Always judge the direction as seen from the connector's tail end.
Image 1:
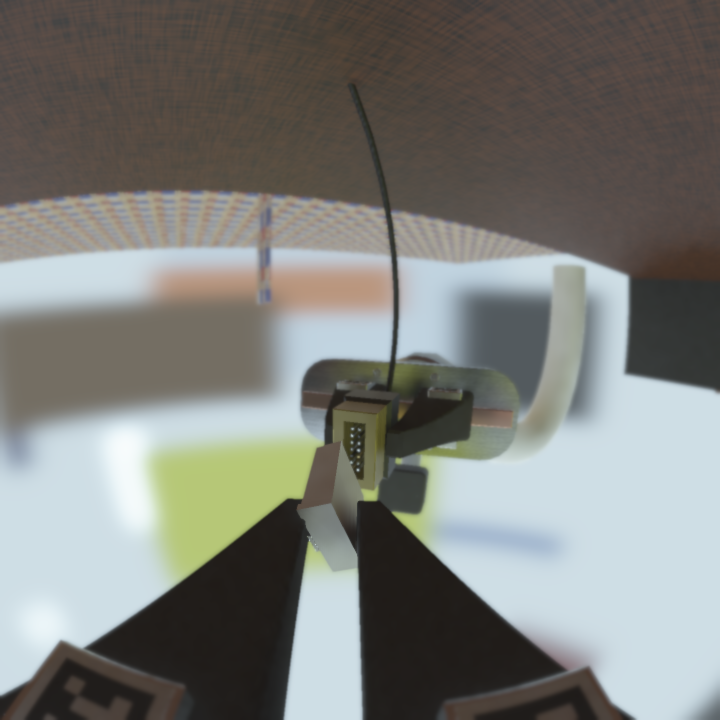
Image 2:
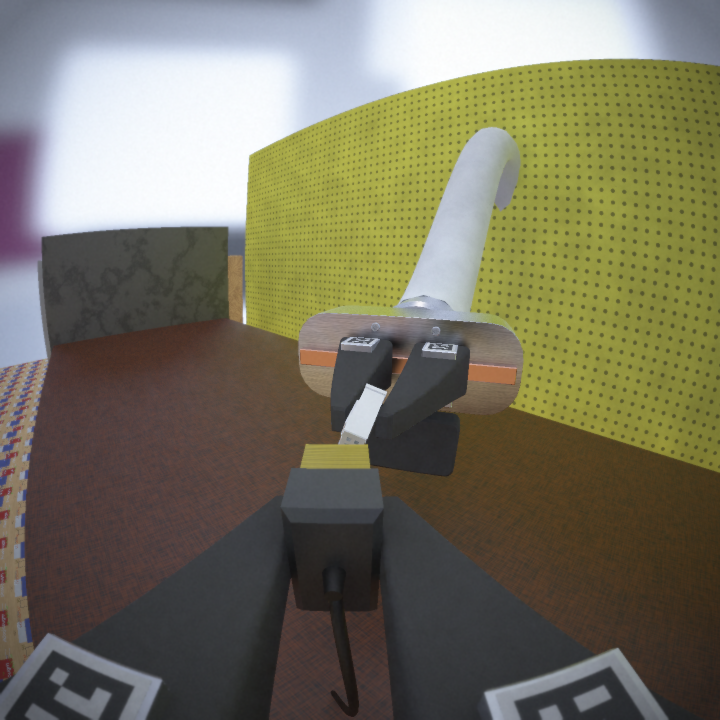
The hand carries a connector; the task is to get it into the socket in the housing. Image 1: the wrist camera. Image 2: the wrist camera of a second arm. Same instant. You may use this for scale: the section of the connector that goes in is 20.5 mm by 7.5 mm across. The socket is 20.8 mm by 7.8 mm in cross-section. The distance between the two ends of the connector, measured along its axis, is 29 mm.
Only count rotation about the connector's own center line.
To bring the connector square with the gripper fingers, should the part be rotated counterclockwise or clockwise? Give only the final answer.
Clockwise
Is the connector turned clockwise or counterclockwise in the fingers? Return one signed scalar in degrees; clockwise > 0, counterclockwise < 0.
-20
